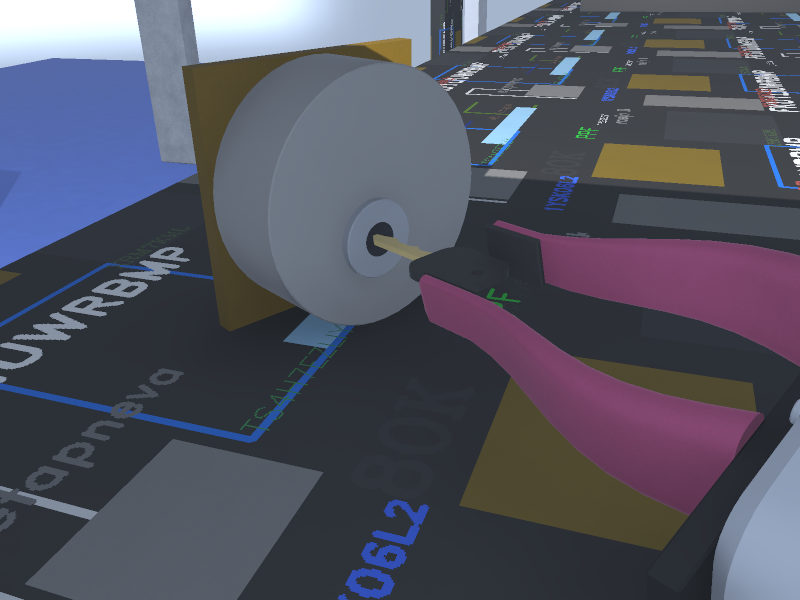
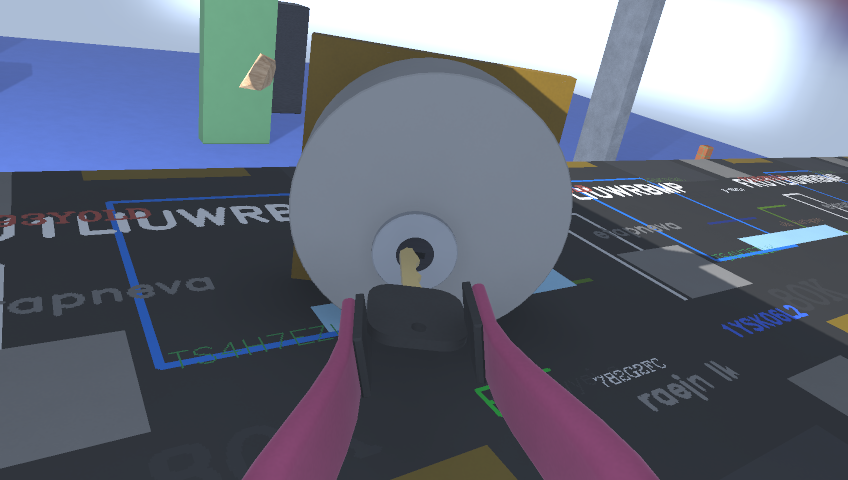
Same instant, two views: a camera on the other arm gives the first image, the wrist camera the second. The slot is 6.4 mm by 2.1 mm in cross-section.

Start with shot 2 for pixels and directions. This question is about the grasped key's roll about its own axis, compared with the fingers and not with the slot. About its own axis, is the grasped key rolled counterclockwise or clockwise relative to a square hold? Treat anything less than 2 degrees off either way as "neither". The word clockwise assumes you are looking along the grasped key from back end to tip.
Clockwise
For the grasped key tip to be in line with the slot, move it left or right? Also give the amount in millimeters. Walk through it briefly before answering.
Tip at (409, 250), slot at (415, 254)
Gap along the axis ≈ 0.2 mm
Pushed straight in, it lands at (408, 250)
Its miss has a component of 5.5 px left
Scale that way ≈ 3.17 px/mm
Offset = 5.5 / 3.17 = 1.7 mm
Answer: 1.7 mm right
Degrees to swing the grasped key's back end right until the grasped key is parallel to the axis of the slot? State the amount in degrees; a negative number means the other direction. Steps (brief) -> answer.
Tip at (409, 250)
50 mm back along its center line: (419, 342)
If it were straight, that would be at (418, 342)
The difference has a component of 1.0 px right
At about 4.25 px/mm, that's 1.0 / 4.25 = 0.2 mm
Its back end leans asin(0.2 / 50) = 0° that way
Answer: 0
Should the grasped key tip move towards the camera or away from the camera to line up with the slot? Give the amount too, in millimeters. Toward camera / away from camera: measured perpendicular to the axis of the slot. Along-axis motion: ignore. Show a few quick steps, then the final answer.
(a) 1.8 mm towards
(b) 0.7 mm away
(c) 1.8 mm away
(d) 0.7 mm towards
Shot 2: tip at (409, 250), slot at (415, 254)
Shot 1: tip at (375, 237), slot at (379, 239)
Let g be the gap along the axis, d the offset away from shot 2's camera, and s the offset to the right in shot 2
s ≈ -1.7 mm
In shot 2 it looks -1.6 mm out along the axis: 0.44 g + 0.9 d + 0.01 s = -1.6
In shot 1 it looks -1.7 mm out along the axis: 0.7 g + 0.51 d + 0.49 s = -1.7
Solving: g = 0.1 mm, d = -1.8 mm
Answer: c
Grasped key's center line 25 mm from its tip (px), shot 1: (427, 257)
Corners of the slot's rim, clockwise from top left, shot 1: (372, 238), (386, 234), (387, 239), (372, 244)
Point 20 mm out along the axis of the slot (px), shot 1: (420, 255)
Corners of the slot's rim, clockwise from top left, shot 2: (405, 250), (425, 253), (424, 259), (404, 256)
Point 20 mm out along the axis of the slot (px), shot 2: (418, 285)
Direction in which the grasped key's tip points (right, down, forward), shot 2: [-0.07, -0.42, 0.91]
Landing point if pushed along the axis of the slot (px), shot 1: (374, 237)
